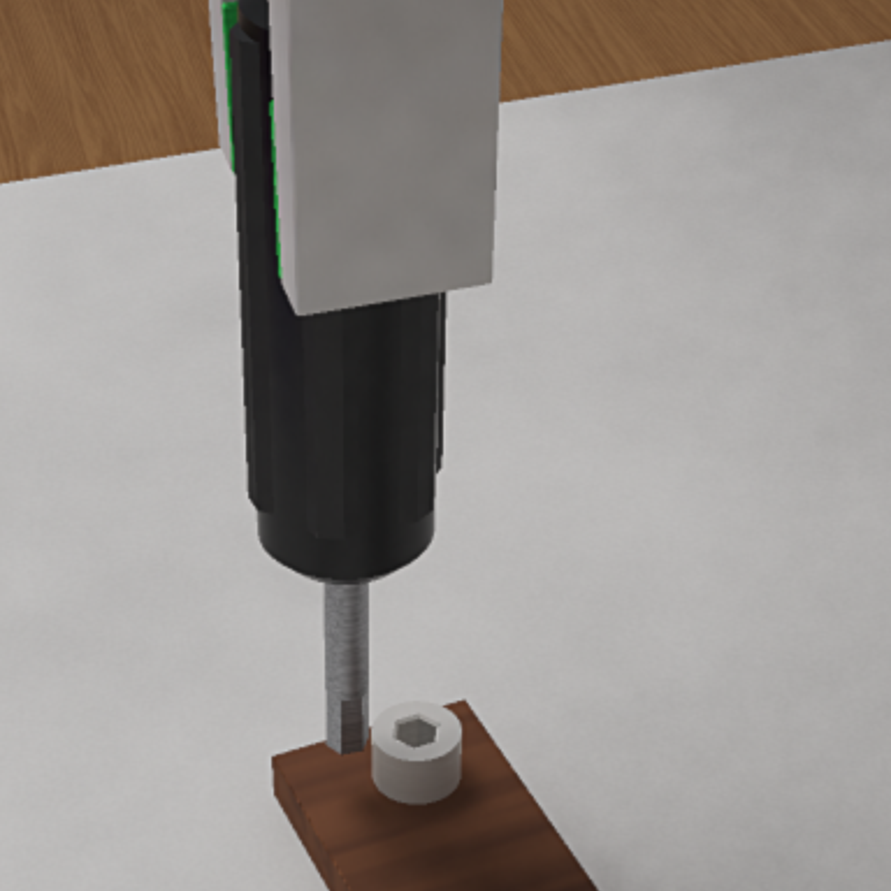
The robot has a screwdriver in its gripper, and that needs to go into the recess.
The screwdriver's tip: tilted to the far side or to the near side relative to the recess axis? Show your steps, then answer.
Tip at [347, 743]
50 mm back along its center line: [345, 437]
If it were straight, that would be at [337, 445]
The difference has a component of 7.7 px to the far side
At about 4.62 px/mm, that's 7.7 / 4.62 = 1.7 mm
Its rear end leans asin(1.7 / 50) = 2° that way, so its tip points to the near side
Final answer: Near side
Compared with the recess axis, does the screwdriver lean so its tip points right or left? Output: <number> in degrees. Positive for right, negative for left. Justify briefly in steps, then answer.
Tip at [347, 743]
50 mm back along its center line: [345, 437]
If it were straight, that would be at [337, 445]
The difference has a component of 7.6 px right
At about 8.05 px/mm, that's 7.6 / 8.05 = 0.9 mm
Its rear end leans asin(0.9 / 50) = 1° that way, so its tip points left
Final answer: -1
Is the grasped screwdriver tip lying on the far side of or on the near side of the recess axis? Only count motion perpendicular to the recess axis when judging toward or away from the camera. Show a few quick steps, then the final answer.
Tip at [347, 743], recess at [416, 730]
Gap along the axis ≈ 0.2 mm
Pushed straight in, it lands at [347, 744]
Its miss has a component of 12.4 px to the near side
Scale that way ≈ 4.81 px/mm
Offset = 12.4 / 4.81 = 2.6 mm
Final answer: Near side
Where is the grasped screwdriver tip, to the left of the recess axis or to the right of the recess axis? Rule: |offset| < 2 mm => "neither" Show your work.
Tip at [347, 743], recess at [416, 730]
Gap along the axis ≈ 0.2 mm
Pushed straight in, it lands at [347, 744]
Its miss has a component of 69.3 px left
Scale that way ≈ 7.21 px/mm
Offset = 69.3 / 7.21 = 9.6 mm
Final answer: Left
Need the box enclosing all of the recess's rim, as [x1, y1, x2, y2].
[396, 716, 436, 744]
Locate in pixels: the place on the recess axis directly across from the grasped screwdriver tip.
[416, 729]
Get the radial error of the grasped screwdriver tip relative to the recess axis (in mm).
10.0 mm
